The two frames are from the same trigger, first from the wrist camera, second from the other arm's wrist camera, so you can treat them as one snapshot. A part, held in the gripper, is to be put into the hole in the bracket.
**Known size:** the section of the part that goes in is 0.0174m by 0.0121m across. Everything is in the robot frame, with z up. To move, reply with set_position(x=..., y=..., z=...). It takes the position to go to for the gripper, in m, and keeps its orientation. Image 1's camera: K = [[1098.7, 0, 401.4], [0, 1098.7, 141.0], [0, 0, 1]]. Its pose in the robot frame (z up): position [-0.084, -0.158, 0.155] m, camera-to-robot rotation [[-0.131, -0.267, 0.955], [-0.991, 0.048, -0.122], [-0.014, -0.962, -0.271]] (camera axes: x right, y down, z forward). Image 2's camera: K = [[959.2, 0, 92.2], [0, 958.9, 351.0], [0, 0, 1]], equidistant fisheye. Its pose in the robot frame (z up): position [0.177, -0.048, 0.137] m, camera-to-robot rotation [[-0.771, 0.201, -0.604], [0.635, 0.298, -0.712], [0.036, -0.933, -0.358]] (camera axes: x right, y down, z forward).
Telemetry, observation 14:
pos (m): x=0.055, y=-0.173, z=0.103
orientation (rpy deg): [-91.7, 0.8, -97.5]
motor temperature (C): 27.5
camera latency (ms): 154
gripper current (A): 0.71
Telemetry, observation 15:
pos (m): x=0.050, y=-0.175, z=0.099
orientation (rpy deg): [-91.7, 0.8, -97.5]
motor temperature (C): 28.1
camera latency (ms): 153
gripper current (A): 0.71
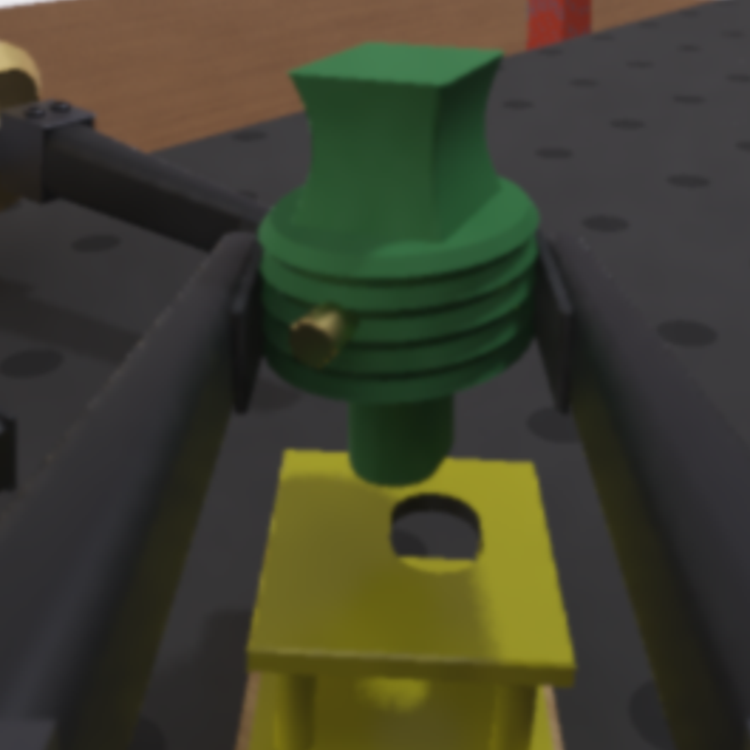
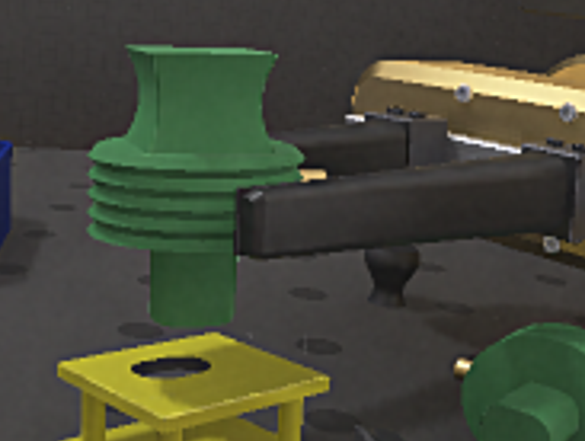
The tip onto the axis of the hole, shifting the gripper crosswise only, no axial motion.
set_position(x=0.050, y=-0.180, z=0.099)

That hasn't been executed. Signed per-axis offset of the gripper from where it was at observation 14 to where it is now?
x=-0.005, y=-0.002, z=-0.004

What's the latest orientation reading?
[-91.7, 0.8, -97.5]
